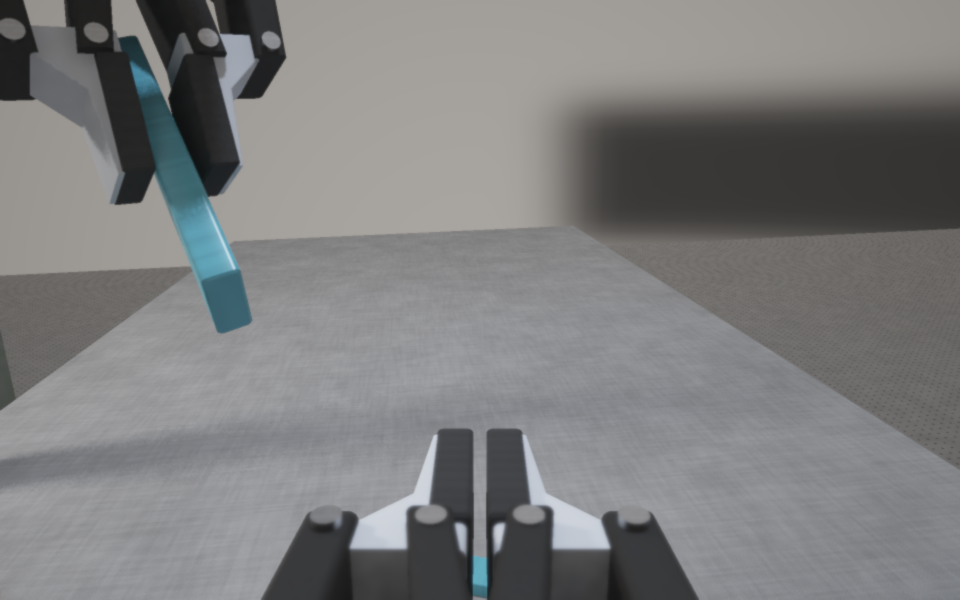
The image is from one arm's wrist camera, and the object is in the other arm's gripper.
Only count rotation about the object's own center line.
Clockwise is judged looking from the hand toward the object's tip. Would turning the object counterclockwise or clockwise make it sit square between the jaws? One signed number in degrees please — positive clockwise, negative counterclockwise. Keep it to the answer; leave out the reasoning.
-15
